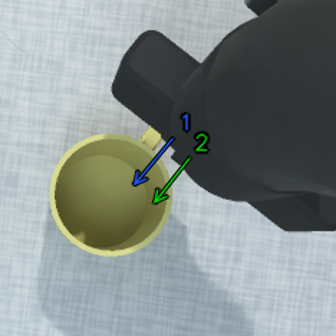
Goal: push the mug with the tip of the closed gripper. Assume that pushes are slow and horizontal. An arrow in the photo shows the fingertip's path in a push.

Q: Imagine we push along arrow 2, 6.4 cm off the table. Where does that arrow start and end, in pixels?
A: From [189, 158] to [155, 202]

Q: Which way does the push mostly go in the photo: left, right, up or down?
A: down

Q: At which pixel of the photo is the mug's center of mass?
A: [109, 192]

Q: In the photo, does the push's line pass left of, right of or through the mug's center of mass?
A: Right of it

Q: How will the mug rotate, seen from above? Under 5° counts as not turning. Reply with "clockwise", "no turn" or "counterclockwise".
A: clockwise
